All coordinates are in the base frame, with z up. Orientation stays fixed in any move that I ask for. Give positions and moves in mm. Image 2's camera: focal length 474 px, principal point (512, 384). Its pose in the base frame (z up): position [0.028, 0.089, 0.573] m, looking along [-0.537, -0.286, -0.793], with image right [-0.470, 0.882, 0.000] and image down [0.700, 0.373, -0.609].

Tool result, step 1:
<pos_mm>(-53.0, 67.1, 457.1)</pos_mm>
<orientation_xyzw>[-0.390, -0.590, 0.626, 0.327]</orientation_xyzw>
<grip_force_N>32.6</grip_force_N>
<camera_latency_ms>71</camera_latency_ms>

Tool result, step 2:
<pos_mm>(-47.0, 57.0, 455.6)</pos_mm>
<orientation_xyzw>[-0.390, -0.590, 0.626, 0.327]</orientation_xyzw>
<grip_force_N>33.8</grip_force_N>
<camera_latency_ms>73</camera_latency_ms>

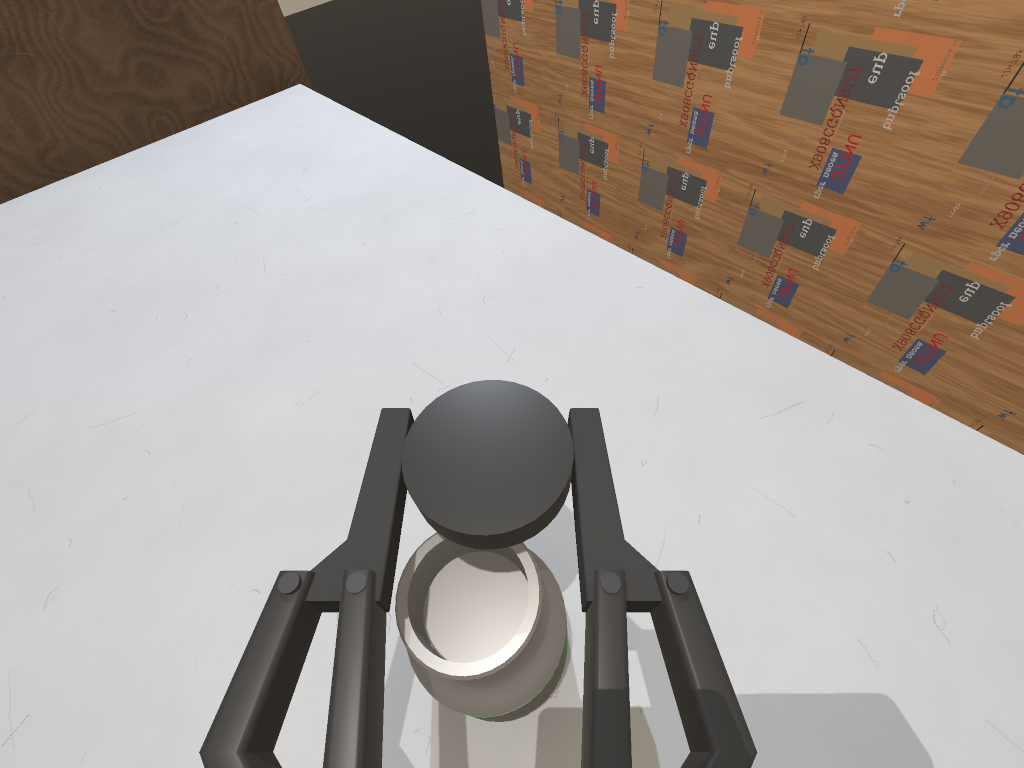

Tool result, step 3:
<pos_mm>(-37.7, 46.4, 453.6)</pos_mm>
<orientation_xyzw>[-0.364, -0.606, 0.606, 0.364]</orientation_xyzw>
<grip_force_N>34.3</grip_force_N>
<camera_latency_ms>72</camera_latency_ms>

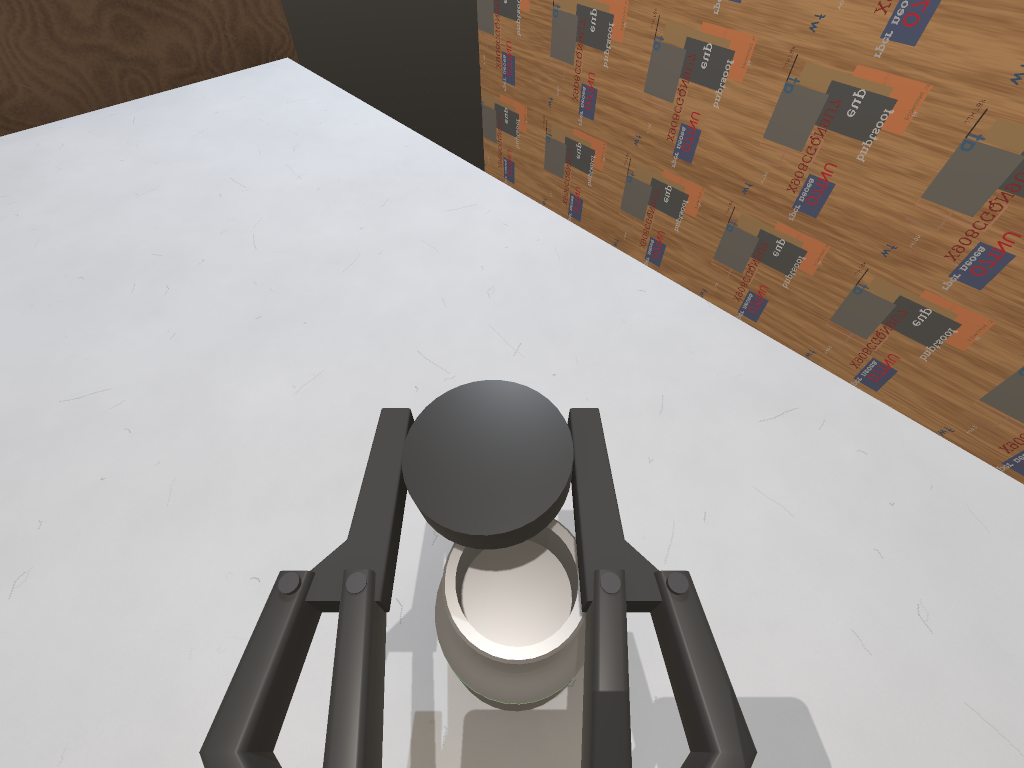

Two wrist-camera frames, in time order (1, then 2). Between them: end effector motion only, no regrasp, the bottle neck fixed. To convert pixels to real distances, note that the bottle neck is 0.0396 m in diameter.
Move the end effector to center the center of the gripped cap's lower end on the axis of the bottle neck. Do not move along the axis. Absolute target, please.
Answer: (-15.8, 66.2, 453.6)
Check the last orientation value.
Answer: [-0.364, -0.606, 0.606, 0.364]
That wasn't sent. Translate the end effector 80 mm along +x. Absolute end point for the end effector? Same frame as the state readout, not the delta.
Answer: (42.3, 46.4, 453.6)
